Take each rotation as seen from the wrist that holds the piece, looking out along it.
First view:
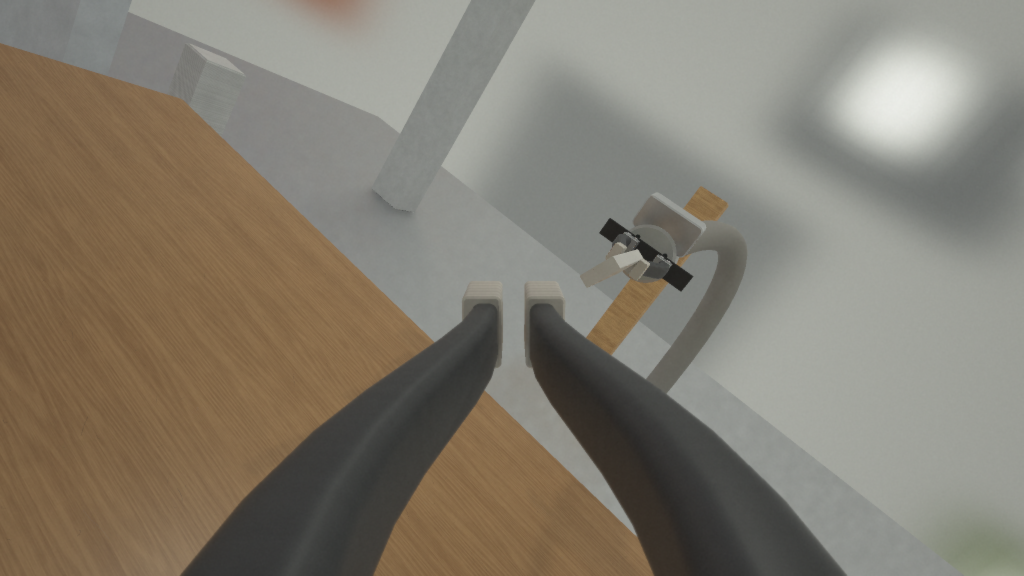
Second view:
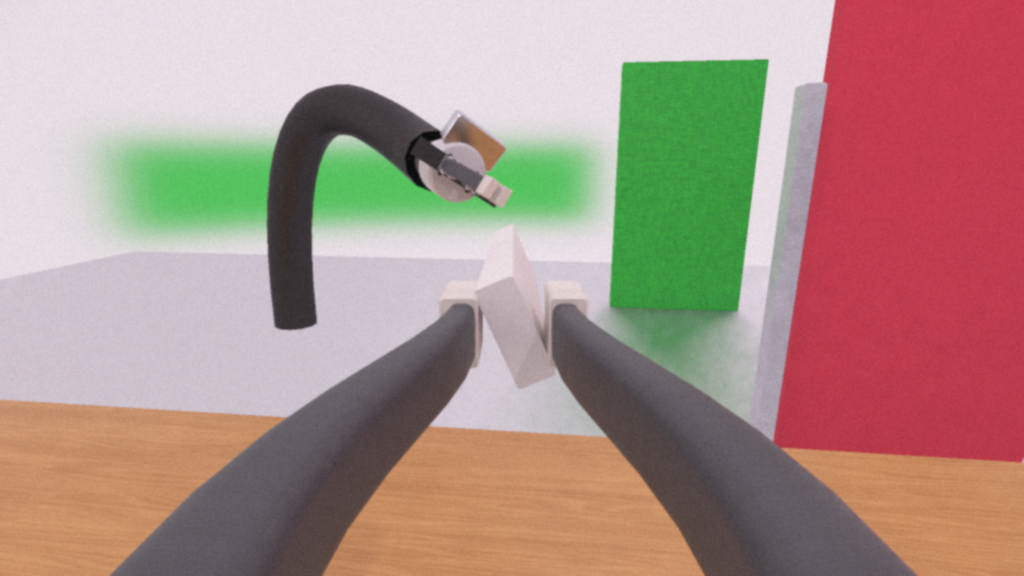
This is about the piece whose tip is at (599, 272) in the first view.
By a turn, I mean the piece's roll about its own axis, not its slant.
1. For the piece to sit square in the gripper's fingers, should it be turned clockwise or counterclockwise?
Clockwise
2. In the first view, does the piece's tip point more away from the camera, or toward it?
Toward
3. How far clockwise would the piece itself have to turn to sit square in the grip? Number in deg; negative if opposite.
23
